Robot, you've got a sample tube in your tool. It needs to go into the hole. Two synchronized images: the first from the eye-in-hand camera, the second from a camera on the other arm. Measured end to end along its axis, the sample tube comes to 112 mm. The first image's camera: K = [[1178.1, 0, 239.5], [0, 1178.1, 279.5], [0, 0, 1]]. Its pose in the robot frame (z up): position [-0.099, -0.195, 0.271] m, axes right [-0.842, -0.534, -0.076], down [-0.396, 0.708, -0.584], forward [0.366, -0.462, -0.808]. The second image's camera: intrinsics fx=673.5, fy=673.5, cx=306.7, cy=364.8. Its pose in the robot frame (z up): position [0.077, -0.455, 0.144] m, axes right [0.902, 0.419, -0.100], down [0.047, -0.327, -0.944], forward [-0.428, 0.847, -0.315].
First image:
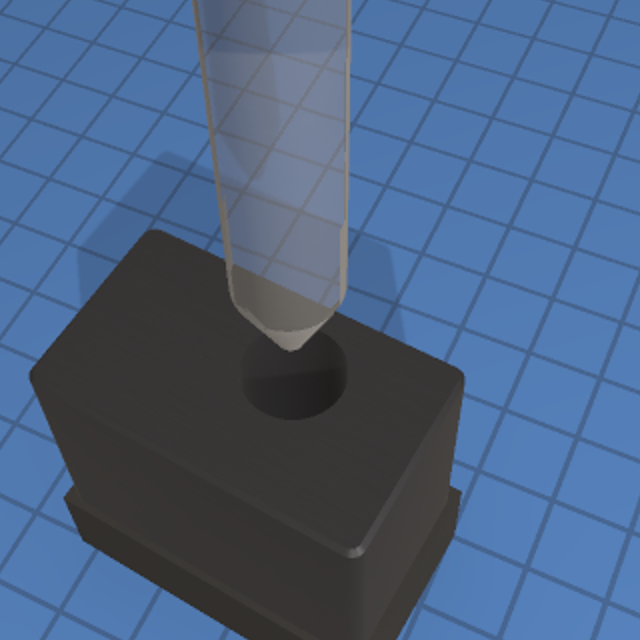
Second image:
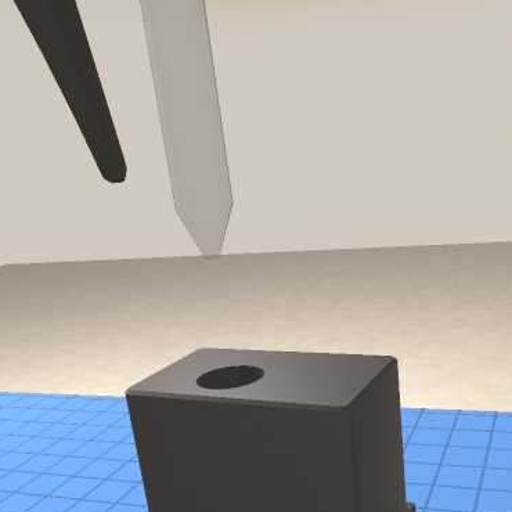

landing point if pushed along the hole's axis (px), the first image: [298, 440]
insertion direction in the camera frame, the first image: [0.08, 0.58, 0.81]
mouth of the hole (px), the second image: [230, 376]
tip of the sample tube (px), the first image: [291, 338]
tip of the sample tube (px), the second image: [212, 258]
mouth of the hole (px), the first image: [293, 371]
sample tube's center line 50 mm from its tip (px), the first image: [278, 126]
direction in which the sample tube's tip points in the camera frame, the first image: [0.07, 0.58, 0.81]
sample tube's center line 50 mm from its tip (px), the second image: [185, 85]
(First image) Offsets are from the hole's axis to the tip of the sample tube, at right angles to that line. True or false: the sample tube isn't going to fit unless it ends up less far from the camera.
False
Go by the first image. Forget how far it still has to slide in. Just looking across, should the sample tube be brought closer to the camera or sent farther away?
farther away
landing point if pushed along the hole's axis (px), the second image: [227, 362]
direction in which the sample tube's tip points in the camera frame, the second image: [0.11, 0.95, 0.31]
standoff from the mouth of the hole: 34.4 mm
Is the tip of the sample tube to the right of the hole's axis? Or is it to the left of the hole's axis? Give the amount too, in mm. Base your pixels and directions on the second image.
left, 0.2 mm
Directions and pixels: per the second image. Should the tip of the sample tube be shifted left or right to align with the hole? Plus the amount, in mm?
right, 0.2 mm
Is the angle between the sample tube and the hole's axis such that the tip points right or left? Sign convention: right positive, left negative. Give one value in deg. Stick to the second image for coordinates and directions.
1
